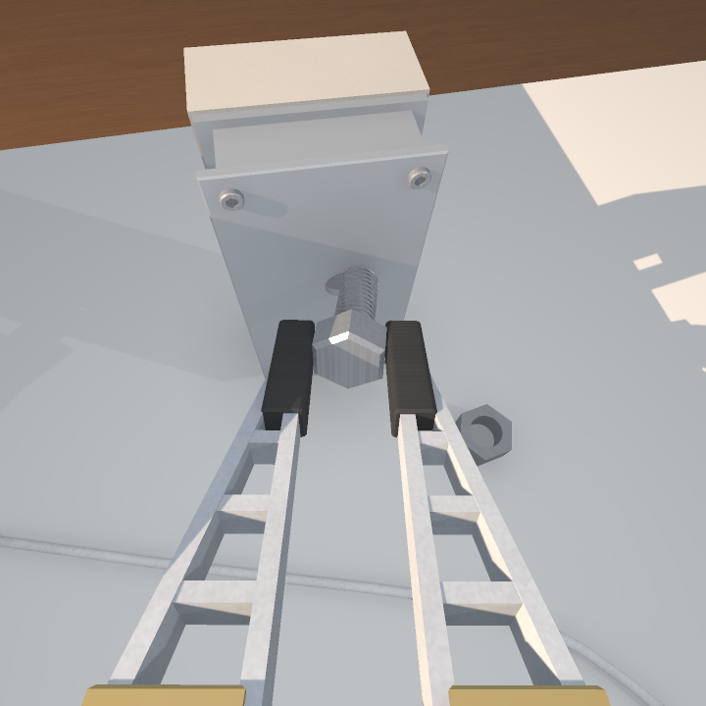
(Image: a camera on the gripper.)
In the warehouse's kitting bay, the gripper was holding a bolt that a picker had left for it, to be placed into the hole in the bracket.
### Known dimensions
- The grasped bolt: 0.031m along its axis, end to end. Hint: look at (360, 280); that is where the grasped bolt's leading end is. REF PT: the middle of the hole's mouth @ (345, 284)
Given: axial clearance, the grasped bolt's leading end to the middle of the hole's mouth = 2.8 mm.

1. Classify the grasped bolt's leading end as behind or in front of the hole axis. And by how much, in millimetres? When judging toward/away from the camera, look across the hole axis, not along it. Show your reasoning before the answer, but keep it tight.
Tip at (360, 280), hole at (345, 284)
Gap along the axis ≈ 2.8 mm
Pushed straight in, it lands at (358, 271)
Its miss has a component of 9.2 px toward the viewer
Scale that way ≈ 2.11 px/mm
Offset = 9.2 / 2.11 = 4.4 mm
So: 4.4 mm in front
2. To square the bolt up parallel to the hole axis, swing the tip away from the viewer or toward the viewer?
Toward
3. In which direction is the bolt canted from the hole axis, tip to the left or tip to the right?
Right
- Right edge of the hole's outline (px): (365, 279)
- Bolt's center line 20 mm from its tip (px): (352, 331)
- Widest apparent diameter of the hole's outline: 42 px
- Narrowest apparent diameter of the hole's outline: 24 px
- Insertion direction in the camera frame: [-0.19, -0.88, 0.43]
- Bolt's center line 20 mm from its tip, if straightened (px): (376, 346)
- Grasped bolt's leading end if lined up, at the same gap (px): (347, 292)
